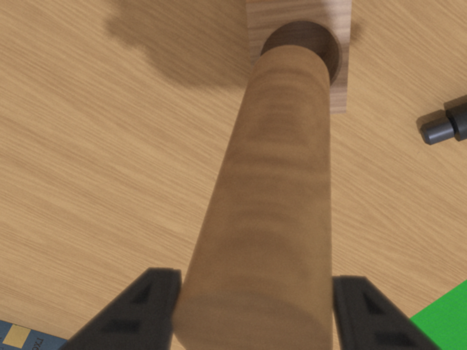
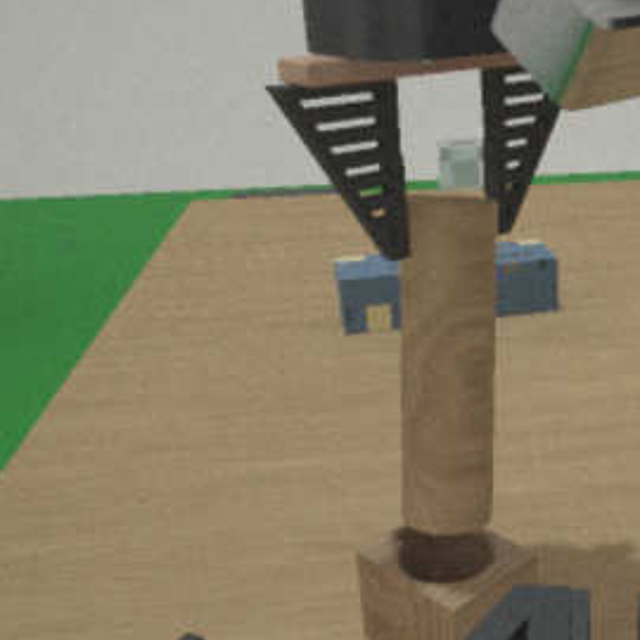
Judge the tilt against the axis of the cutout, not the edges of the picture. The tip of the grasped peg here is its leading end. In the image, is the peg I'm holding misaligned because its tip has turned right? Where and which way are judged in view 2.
No
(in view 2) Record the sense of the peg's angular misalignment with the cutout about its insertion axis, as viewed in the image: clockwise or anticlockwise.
clockwise
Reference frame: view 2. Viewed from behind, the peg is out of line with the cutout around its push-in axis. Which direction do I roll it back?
Counterclockwise
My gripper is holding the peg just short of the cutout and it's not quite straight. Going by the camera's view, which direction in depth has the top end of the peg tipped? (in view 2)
Away from the camera
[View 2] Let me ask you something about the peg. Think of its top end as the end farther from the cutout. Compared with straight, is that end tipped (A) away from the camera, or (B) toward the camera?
A
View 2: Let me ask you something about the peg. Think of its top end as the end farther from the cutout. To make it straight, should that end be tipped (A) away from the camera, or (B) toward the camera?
B
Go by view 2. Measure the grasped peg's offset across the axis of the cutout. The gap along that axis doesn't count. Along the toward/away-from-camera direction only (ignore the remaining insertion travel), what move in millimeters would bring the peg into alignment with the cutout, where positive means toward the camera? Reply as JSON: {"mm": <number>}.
{"mm": 6.1}
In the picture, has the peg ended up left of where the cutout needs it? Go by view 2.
No
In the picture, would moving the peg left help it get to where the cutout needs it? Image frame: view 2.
Yes
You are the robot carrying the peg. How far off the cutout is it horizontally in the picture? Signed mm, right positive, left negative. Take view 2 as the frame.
+1.1 mm
